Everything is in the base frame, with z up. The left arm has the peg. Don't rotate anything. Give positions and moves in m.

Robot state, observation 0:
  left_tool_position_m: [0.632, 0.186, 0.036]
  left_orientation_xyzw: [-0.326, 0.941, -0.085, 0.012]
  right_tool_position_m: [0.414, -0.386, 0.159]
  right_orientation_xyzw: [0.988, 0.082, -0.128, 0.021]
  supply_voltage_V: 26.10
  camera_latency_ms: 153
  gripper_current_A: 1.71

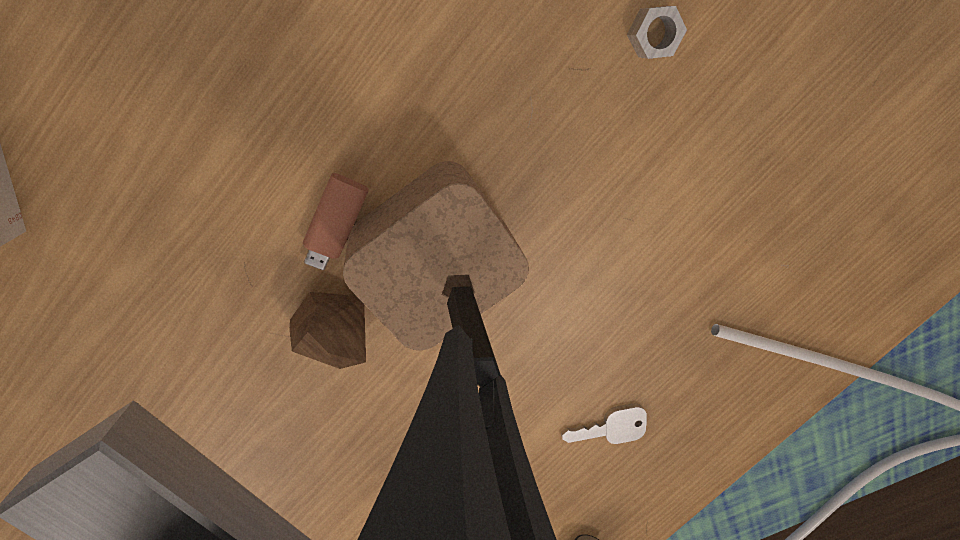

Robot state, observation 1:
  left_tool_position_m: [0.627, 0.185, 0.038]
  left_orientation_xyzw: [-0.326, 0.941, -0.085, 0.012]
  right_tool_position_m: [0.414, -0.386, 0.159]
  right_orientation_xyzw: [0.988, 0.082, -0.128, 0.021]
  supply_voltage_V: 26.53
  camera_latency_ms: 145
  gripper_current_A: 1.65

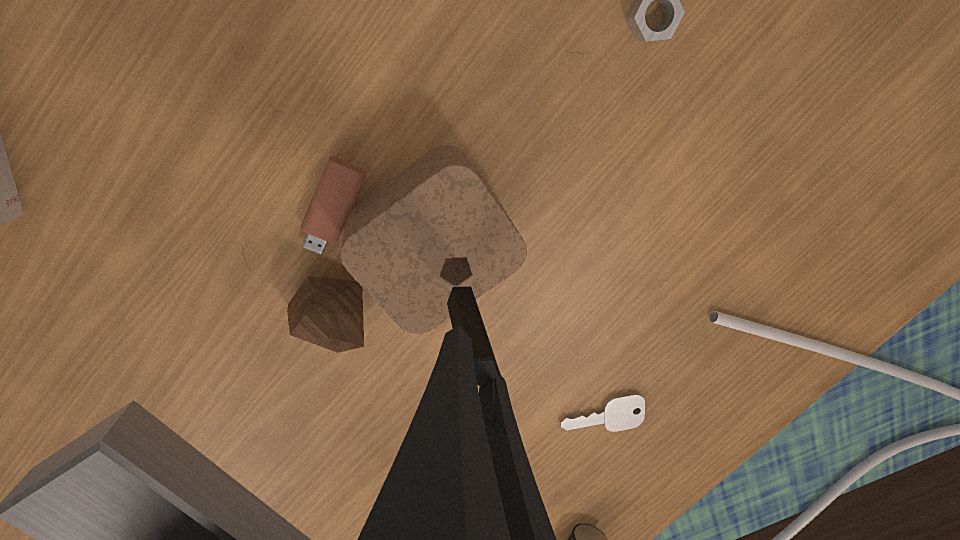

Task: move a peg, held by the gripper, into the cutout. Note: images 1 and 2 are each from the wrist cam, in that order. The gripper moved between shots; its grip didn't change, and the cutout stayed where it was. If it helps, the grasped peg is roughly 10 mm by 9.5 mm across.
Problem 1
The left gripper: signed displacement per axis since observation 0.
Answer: [-0.005, -0.001, 0.002]
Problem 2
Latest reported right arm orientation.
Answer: [0.988, 0.082, -0.128, 0.021]
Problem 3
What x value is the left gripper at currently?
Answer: 0.627
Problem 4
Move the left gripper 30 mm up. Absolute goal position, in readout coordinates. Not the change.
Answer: [0.627, 0.185, 0.068]
